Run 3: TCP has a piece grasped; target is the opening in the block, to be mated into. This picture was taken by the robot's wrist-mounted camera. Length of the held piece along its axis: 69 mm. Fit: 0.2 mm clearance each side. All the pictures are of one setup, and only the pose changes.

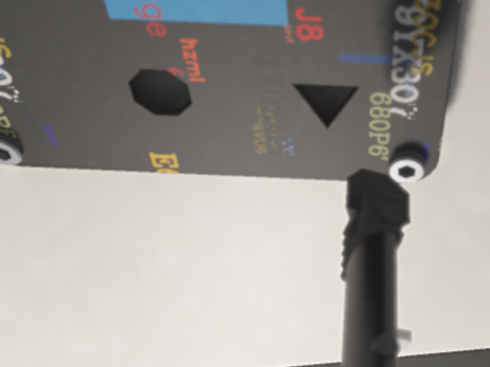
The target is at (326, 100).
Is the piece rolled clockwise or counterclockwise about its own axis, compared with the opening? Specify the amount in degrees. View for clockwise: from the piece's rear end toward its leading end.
clockwise, 18 degrees
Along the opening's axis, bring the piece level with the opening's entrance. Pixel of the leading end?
(375, 135)
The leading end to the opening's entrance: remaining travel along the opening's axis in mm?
9.2 mm

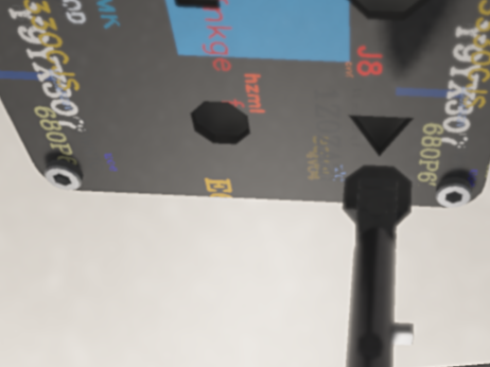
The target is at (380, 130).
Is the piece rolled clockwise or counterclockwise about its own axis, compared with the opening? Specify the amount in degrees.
0 degrees
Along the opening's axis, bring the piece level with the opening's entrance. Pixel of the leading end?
(380, 130)
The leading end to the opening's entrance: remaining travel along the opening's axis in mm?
9.0 mm

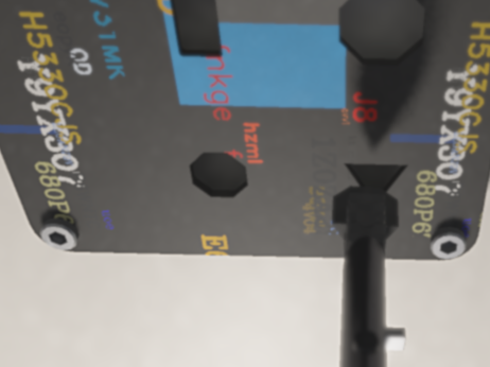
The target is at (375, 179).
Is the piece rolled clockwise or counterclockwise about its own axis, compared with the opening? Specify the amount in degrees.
clockwise, 2 degrees
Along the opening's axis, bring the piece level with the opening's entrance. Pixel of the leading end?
(364, 173)
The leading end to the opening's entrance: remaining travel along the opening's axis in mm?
5.0 mm

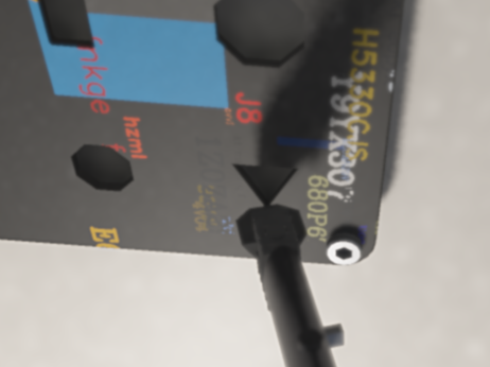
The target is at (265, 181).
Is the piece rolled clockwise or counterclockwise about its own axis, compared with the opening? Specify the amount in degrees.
counterclockwise, 3 degrees
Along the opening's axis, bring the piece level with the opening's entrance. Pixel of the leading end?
(266, 200)
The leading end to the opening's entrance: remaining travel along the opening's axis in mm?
2.9 mm

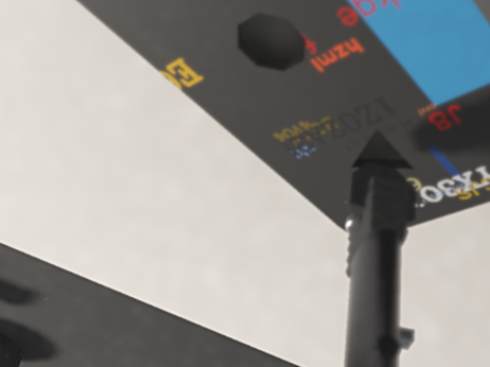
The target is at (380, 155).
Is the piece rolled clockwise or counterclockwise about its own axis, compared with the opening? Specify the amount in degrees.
counterclockwise, 37 degrees
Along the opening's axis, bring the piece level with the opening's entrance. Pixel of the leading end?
(382, 149)
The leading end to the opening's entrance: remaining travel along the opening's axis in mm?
4.4 mm
